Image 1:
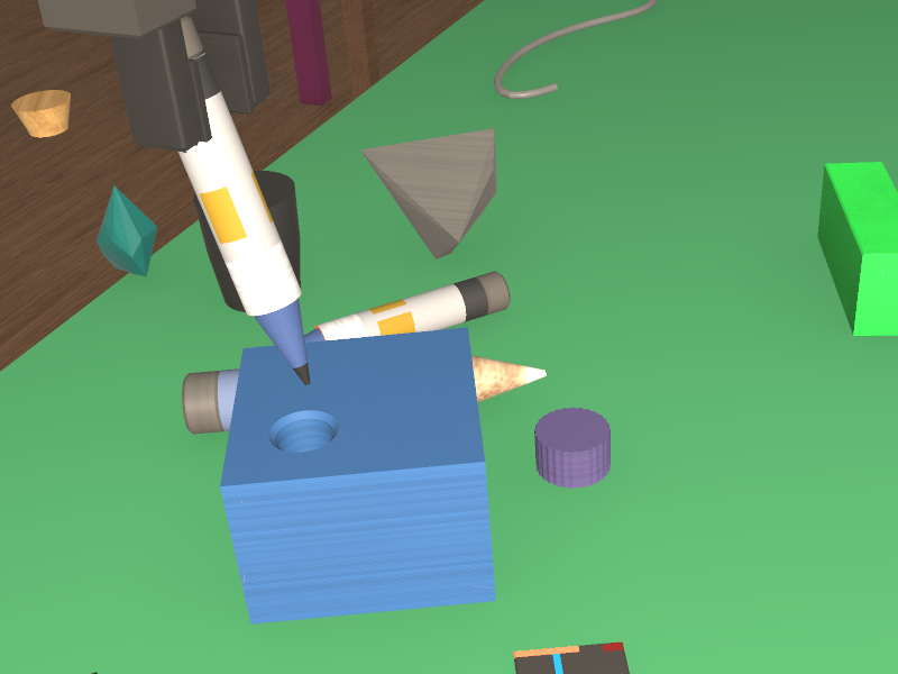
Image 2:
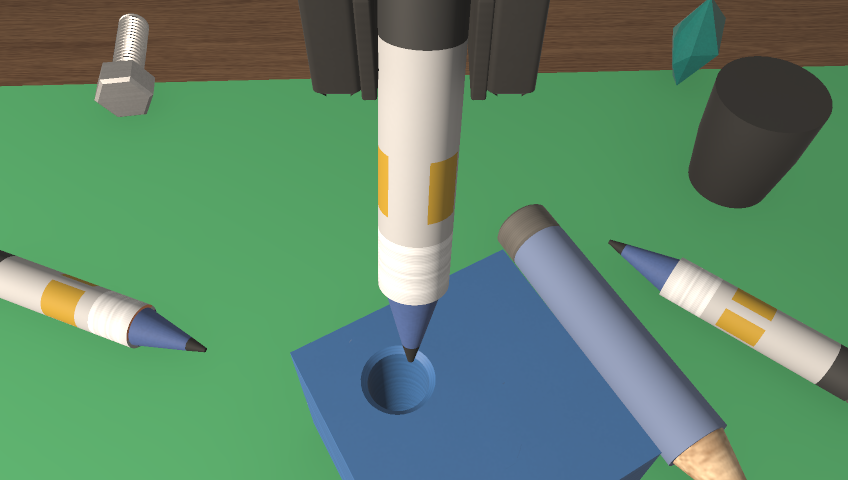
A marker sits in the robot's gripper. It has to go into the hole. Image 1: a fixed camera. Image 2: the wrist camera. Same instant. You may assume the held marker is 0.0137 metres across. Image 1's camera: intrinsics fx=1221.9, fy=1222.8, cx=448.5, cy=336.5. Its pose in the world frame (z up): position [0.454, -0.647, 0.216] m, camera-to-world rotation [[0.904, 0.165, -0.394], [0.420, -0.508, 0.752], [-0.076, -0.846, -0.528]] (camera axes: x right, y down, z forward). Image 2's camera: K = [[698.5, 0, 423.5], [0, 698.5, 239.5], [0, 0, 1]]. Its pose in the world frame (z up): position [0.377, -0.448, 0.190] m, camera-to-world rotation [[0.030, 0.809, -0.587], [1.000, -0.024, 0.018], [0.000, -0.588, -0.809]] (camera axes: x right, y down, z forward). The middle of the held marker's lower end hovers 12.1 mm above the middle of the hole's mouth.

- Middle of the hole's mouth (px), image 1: [303, 430]
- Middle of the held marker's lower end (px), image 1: [307, 383]
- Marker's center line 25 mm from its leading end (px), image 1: [268, 289]
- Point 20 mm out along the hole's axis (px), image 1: [291, 361]
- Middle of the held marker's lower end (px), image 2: [410, 360]
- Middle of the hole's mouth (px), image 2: [398, 379]
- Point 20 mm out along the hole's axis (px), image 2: [395, 337]
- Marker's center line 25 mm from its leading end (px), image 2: [414, 268]
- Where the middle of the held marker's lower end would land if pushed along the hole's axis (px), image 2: [411, 384]
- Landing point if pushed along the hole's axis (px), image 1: [314, 425]
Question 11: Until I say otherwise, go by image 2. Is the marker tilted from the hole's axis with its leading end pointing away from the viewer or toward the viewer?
Toward
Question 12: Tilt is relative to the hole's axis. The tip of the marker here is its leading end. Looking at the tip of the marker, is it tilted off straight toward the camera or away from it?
Toward
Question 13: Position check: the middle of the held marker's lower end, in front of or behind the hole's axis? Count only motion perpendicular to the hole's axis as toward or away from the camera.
In front
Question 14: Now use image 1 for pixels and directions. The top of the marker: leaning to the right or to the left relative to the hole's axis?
Left
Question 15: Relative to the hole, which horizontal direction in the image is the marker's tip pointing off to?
Right
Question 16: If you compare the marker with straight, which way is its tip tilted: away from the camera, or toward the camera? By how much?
Toward the camera, 12 degrees
